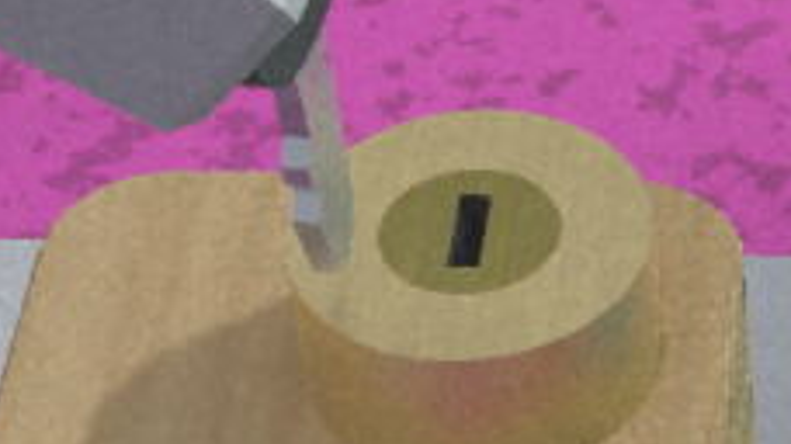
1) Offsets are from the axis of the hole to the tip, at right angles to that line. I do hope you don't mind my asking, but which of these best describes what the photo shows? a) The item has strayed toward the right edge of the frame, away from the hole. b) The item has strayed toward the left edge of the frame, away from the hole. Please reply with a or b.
b
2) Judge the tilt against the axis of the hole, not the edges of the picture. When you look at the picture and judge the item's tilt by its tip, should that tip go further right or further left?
The tip should go further left.
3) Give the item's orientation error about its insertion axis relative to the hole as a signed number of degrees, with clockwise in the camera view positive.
7°
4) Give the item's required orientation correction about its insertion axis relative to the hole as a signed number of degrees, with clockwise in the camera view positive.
-7°
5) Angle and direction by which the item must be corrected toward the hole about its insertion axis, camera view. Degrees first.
7° counterclockwise
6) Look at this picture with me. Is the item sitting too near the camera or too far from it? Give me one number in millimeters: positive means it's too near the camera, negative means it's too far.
+4.6 mm
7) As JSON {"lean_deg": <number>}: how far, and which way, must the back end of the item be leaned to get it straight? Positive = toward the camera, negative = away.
{"lean_deg": 5}
